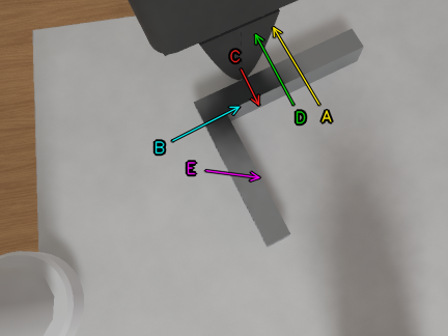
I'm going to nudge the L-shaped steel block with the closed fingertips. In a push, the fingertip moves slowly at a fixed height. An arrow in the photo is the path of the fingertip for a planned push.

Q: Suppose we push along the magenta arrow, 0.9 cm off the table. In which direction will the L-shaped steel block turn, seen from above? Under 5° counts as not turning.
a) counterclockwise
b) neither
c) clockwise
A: a
